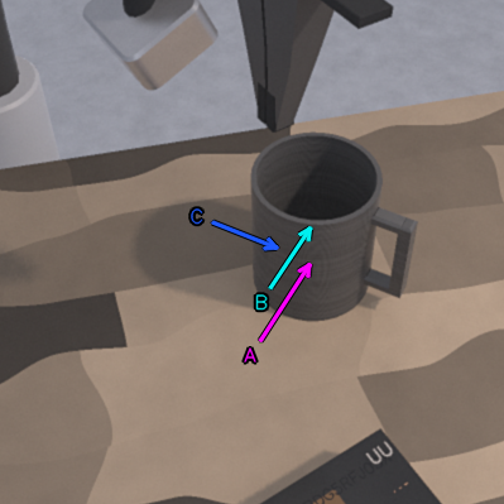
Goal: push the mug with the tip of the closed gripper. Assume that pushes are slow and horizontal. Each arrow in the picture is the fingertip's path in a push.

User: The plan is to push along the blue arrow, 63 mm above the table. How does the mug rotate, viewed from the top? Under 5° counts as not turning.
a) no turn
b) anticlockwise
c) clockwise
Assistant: b

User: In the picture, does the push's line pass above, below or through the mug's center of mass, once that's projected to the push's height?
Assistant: Below it

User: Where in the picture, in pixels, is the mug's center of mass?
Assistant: (321, 238)

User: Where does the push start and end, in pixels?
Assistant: From (213, 222) to (276, 247)
